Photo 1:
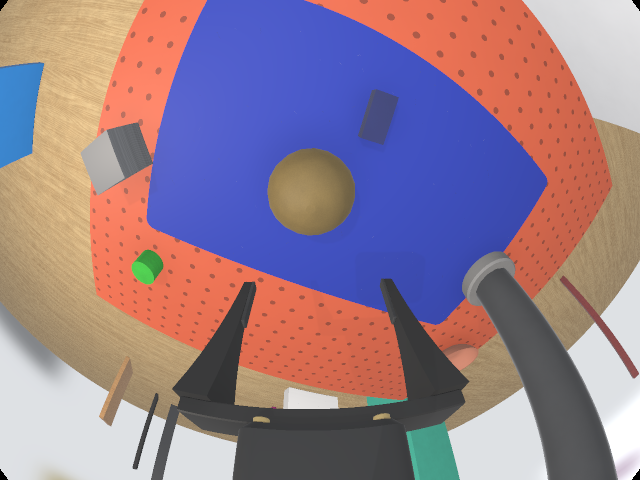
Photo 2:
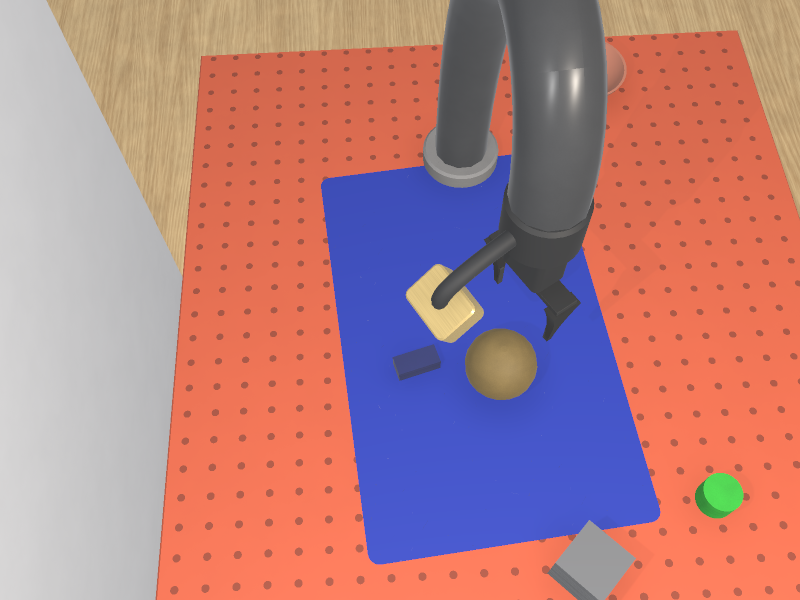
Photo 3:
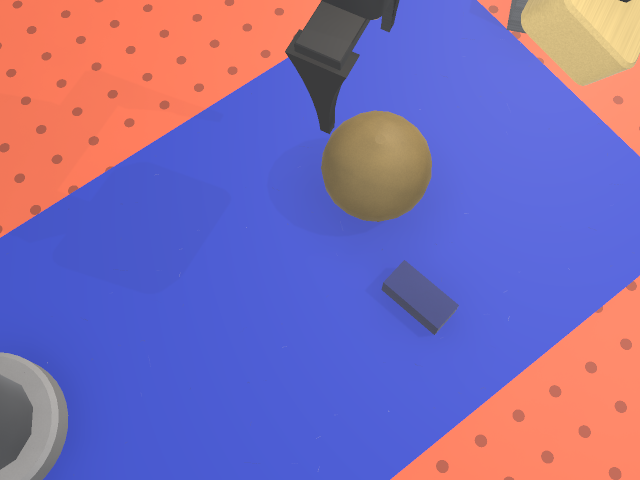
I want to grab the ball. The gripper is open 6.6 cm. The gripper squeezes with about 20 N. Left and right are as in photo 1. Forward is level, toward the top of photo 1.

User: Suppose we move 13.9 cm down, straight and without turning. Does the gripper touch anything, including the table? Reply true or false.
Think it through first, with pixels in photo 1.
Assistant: Path of the gripper's tip: (318, 284) to (316, 192)
Height above the table: 13.3 cm to -0.6 cm
After 8.2 cm, a finger hits the ball at (275, 215).
Answer: true

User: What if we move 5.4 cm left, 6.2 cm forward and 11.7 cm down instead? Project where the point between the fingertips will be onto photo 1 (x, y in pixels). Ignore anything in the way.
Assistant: (253, 137)

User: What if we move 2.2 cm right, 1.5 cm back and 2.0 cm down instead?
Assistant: (353, 281)
